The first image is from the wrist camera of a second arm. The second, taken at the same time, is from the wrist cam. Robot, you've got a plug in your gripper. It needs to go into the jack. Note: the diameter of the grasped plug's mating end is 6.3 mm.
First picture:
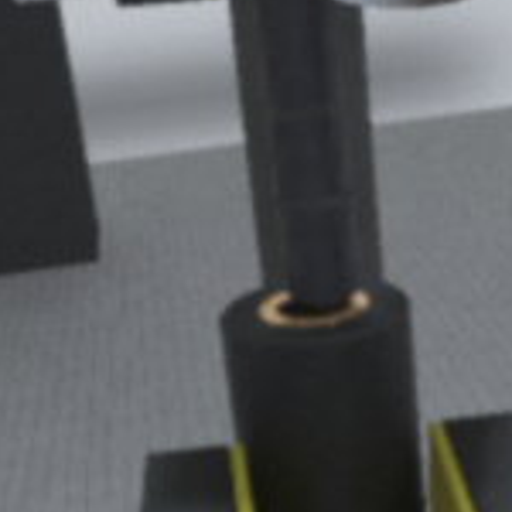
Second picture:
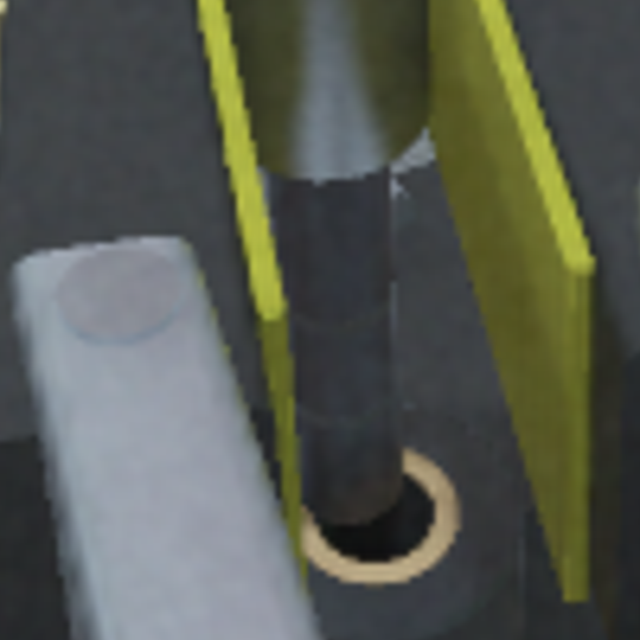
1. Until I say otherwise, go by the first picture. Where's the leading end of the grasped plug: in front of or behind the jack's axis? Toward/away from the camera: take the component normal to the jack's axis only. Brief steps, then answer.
The first picture: tip at (325, 301), jack at (313, 305)
The second picture: tip at (347, 489), jack at (374, 513)
Let g be the gap along the axis, d the offset away from the first picture's camera, and s the offset to the right in the first picture
s ≈ 1.1 mm
In the first picture it looks 0.3 mm out along the axis: 0.94 g + 0.34 d = 0.3
In the second picture it looks 1.4 mm out along the axis: 0.61 g - 0.75 d - 0.24 s = 1.4
Solving: g = 0.9 mm, d = -1.5 mm
Answer: In front
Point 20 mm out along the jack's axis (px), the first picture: (288, 77)
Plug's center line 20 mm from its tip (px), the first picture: (300, 68)
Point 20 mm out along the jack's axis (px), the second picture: (362, 270)
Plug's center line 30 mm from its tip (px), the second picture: (325, 104)
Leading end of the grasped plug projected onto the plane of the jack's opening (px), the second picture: (348, 498)
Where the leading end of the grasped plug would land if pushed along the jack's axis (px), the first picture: (326, 310)

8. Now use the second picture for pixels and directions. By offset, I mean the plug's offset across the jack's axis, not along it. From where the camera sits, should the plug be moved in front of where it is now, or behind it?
in front
